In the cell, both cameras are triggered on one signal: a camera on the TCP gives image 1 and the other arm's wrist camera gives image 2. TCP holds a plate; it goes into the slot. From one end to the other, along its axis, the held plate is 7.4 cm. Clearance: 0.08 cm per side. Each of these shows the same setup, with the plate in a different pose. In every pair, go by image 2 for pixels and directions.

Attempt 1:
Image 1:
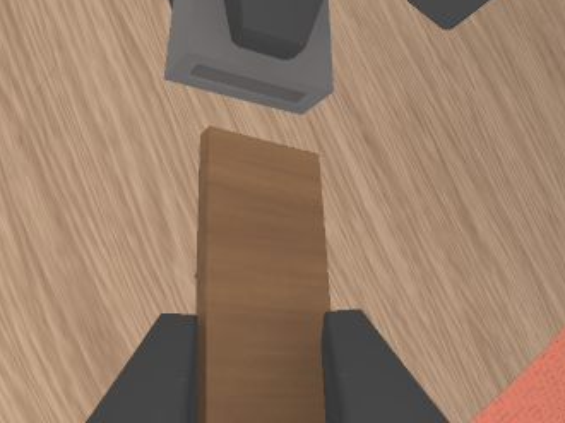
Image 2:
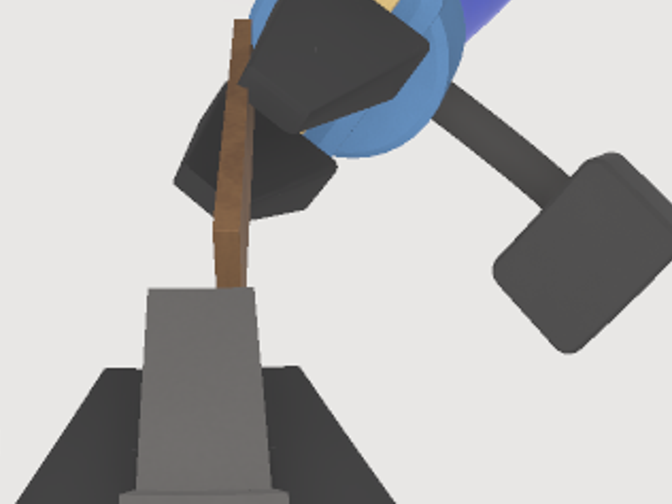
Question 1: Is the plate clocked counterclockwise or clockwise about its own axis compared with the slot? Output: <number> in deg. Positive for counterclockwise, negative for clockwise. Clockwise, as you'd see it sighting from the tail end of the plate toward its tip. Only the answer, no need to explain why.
-3

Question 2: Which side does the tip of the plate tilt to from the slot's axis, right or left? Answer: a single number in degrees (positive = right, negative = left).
-5

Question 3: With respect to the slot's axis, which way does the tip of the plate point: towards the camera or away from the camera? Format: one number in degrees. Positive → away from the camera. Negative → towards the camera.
0

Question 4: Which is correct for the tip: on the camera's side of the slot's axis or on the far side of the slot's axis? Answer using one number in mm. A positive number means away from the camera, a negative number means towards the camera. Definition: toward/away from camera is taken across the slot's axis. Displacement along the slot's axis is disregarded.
-0.8

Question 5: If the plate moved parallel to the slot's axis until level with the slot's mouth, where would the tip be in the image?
(232, 363)

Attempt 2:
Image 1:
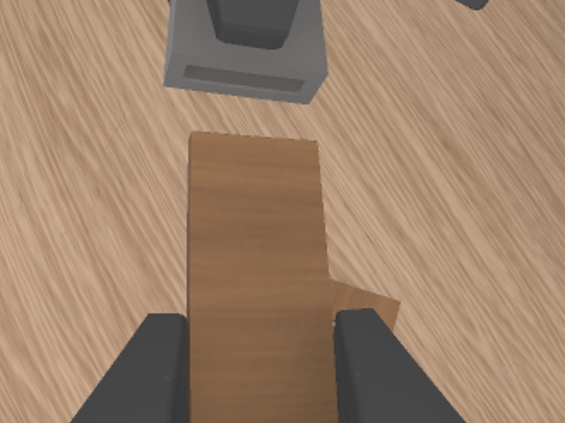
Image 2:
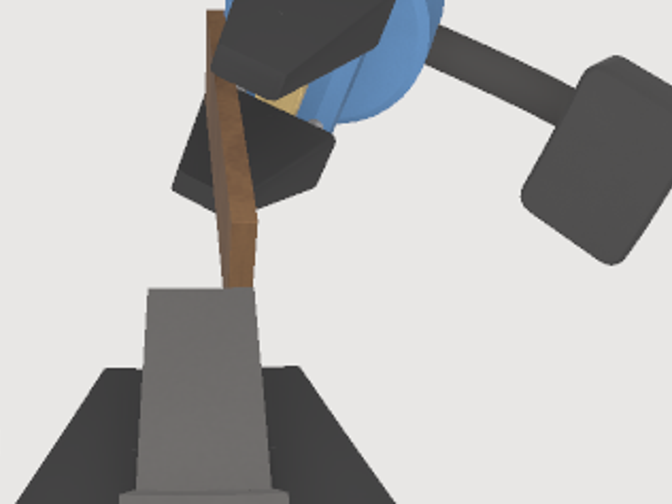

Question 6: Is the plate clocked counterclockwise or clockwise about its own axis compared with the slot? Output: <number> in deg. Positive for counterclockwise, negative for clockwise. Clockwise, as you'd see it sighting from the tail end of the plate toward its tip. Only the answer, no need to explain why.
1

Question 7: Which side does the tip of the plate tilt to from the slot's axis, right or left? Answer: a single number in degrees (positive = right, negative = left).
2

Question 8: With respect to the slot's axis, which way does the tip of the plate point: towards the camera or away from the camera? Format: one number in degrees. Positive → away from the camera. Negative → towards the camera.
1

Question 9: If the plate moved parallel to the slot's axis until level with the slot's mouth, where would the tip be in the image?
(247, 367)

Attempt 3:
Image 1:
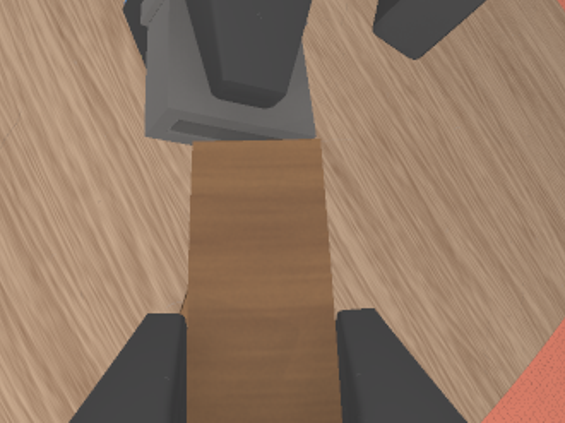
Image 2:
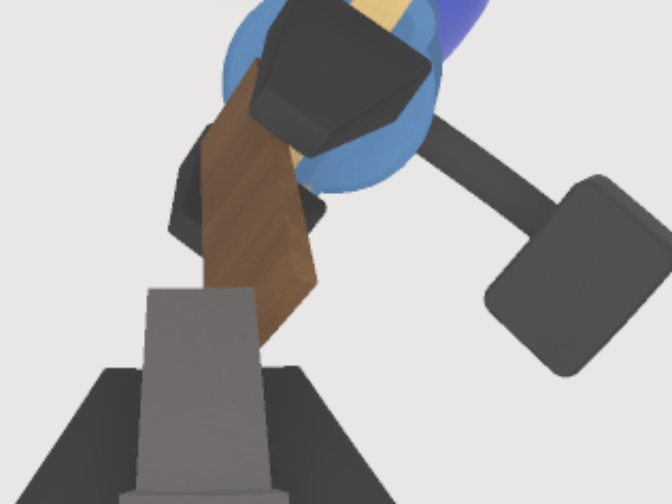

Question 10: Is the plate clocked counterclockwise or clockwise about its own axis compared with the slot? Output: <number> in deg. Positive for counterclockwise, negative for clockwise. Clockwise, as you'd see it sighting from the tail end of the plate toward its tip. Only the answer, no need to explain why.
30

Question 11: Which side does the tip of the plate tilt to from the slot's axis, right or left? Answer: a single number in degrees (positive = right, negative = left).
0

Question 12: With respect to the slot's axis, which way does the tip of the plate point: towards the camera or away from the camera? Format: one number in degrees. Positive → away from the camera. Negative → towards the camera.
-4

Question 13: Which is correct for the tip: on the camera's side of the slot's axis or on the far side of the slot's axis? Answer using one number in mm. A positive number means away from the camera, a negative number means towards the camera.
-0.5

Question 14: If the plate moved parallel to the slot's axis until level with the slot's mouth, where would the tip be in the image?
(261, 363)

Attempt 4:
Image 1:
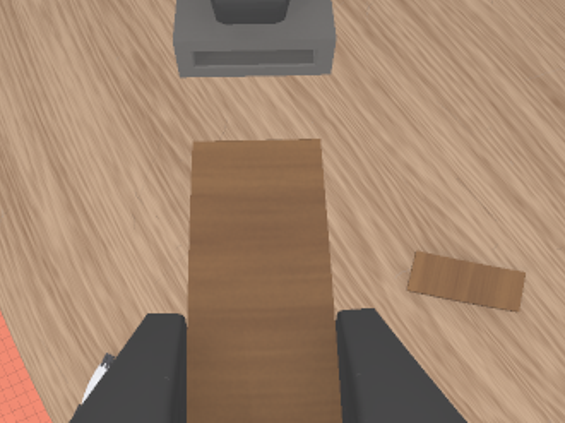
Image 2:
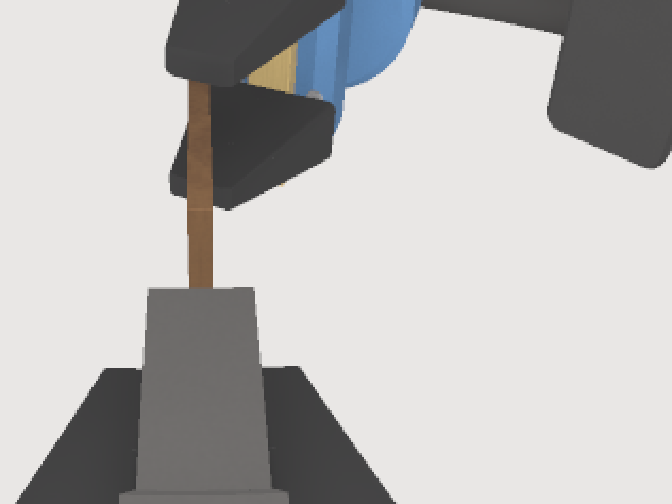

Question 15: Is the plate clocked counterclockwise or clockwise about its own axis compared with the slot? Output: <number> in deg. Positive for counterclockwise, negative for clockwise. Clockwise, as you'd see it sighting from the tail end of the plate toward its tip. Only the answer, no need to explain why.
0

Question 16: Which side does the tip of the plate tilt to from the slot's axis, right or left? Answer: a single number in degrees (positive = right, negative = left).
0

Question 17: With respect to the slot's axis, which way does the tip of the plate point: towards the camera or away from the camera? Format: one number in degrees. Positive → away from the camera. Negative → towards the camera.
0

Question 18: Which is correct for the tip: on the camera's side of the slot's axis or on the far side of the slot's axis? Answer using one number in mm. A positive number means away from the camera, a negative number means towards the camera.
0.0

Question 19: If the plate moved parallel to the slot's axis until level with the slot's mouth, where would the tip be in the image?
(202, 368)

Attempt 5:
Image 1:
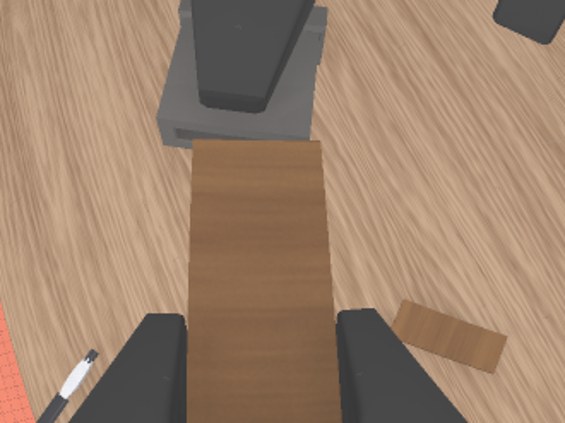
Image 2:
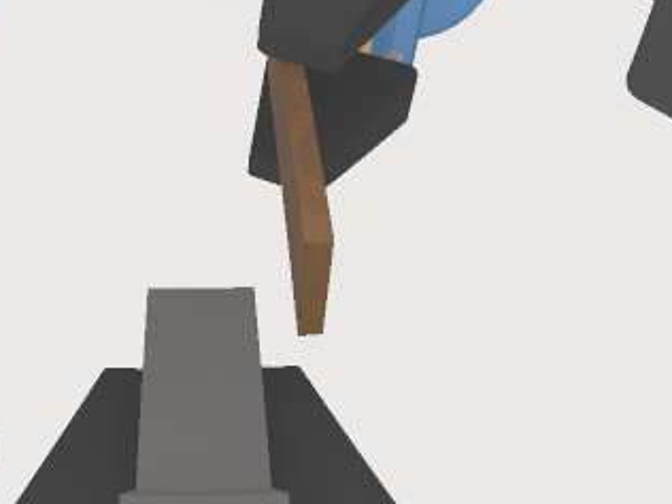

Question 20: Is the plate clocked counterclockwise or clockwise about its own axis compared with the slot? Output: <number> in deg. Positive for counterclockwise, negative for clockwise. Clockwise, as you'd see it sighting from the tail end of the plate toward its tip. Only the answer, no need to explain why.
-3

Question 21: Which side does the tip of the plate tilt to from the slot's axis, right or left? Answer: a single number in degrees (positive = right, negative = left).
-1

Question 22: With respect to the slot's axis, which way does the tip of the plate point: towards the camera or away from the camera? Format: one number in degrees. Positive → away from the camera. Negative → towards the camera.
9

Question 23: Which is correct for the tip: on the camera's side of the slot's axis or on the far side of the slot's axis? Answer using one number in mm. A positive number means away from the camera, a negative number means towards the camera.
-5.1

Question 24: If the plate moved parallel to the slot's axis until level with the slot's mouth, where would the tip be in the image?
(322, 336)

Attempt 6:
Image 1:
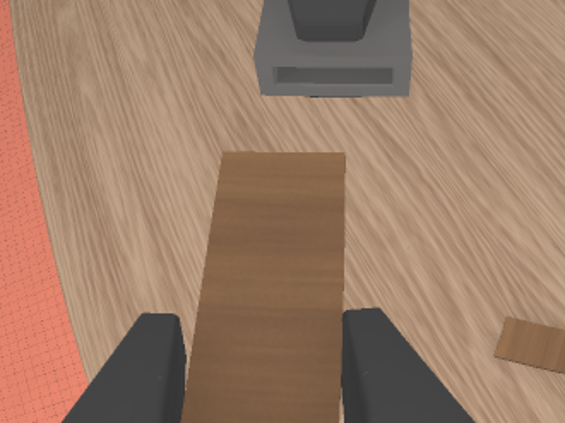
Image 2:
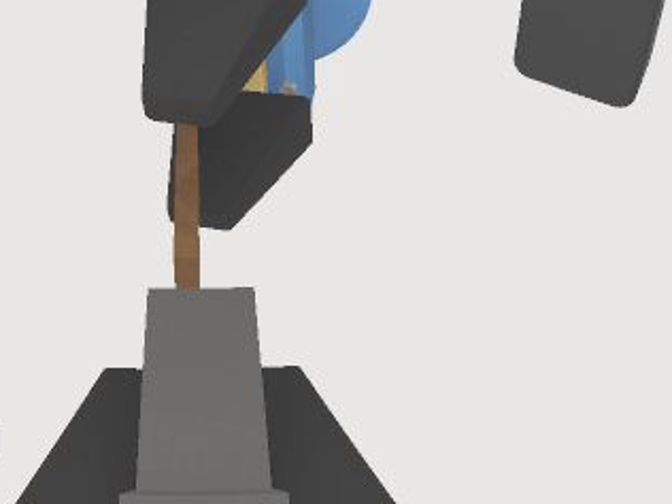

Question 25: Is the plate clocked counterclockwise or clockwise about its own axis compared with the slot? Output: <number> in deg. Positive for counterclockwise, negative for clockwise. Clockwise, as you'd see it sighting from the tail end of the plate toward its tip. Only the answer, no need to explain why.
0

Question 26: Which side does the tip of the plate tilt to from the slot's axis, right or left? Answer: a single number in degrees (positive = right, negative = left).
0

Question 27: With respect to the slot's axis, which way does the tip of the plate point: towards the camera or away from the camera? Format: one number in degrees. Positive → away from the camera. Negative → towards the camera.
2

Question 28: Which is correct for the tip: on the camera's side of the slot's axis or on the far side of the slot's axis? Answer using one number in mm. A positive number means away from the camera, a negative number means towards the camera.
9.7

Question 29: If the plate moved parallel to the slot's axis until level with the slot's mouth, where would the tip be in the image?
(187, 403)
